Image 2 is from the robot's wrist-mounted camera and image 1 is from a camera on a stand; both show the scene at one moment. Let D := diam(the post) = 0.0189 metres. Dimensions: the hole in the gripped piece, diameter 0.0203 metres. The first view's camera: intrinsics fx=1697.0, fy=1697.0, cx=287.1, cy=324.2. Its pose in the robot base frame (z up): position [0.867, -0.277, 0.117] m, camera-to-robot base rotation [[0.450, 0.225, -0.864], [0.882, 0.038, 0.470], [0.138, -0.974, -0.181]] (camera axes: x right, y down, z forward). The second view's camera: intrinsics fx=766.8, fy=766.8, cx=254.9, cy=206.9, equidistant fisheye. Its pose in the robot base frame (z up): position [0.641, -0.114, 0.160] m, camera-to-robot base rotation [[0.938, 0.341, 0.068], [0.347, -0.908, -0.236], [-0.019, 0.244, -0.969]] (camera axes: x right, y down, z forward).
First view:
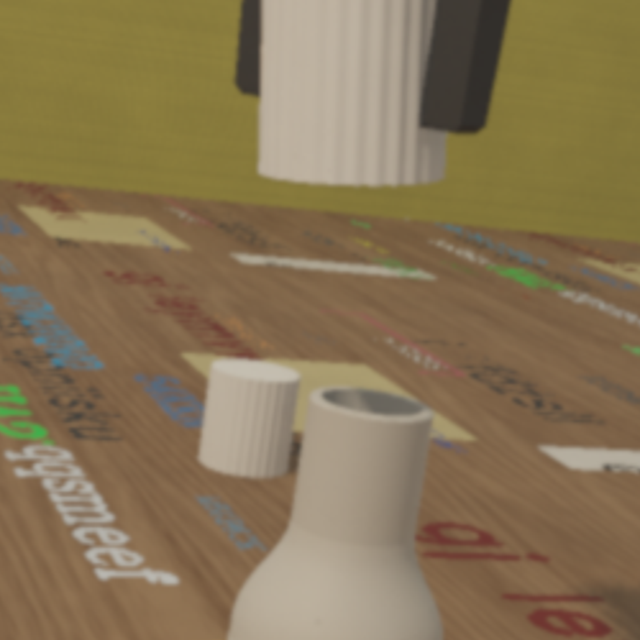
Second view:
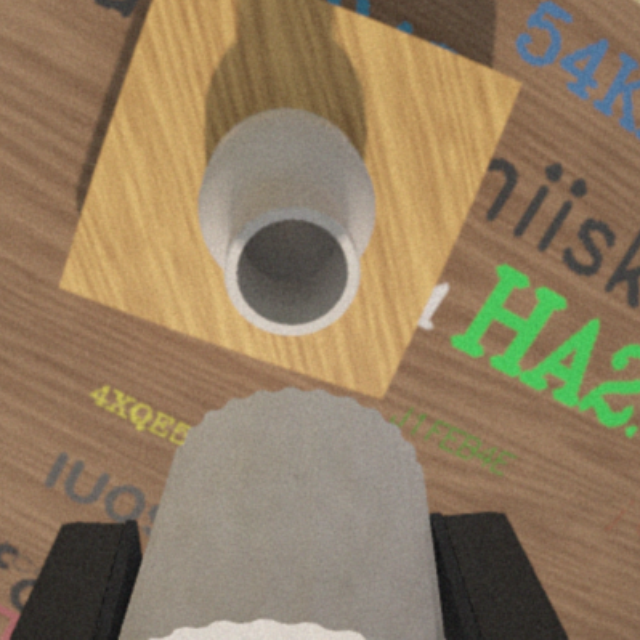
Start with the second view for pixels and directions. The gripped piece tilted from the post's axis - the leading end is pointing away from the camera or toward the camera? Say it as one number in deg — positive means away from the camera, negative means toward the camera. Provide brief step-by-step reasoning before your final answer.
If it were straight, the gripped piece would be seen about 36° from end-on
It's seen about 40° from end-on
Its back end leans 40 - 36 = 4° away from the camera, so its leading end points toward the camera
Answer: -4
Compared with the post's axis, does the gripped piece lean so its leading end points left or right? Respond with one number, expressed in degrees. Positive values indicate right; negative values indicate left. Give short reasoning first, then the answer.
Leading end at (296, 493)
10 mm back along its center line: (290, 561)
If it were straight, that would be at (299, 554)
The difference has a component of 8.9 px left
At about 10.92 px/mm, that's 8.9 / 10.92 = 0.8 mm
Its back end leans asin(0.8 / 10) = 5° that way, so its leading end points right
Answer: 5
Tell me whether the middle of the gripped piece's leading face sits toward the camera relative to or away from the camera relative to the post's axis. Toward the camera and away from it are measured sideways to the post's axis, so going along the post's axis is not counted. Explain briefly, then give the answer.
The second view: leading end at (296, 493), post at (292, 273)
The first view: leading end at (351, 174), post at (371, 402)
Let g be the gap along the axis, d the offset away from the second view's camera, and s the offset to the right in the second view
s ≈ -1.2 mm
In the second view it looks 22.6 mm out along the axis: 0.33 g + 0.94 d + 0.02 s = 22.6
In the first view it looks 31.3 mm out along the axis: 0.98 g - 0.18 d - 0.12 s = 31.3
Solving: g = 34.0 mm, d = 12.1 mm
Answer: Away
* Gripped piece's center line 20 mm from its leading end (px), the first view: (356, 30)
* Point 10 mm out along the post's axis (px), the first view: (381, 337)
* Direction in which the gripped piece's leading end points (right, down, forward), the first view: [-0.02, 0.98, 0.19]
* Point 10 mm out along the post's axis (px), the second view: (294, 299)
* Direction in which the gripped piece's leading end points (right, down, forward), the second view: [0.09, -0.33, 0.94]
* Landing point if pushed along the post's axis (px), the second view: (289, 353)
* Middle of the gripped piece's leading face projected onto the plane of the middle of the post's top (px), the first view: (317, 408)
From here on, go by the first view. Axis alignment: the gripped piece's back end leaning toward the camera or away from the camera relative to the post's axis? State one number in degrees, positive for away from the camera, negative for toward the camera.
-1
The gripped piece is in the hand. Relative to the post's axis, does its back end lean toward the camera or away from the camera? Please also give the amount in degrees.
Toward, 1°
